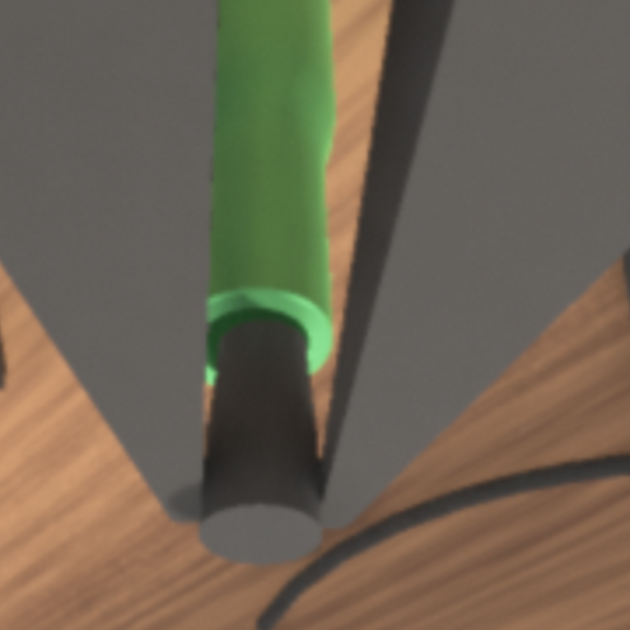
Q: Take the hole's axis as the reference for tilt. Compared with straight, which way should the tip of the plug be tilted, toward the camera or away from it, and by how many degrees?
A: Away from the camera, 3°
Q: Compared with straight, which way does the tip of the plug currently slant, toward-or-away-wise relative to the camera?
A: Toward the camera
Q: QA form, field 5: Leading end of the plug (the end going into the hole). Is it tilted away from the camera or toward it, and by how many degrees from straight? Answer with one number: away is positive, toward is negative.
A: -3°
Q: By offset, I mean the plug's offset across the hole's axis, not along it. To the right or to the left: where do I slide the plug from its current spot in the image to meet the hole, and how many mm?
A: To the left, 1.0 mm
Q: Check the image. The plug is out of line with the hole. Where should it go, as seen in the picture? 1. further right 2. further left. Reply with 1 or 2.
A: 2
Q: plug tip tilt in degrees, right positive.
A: 2
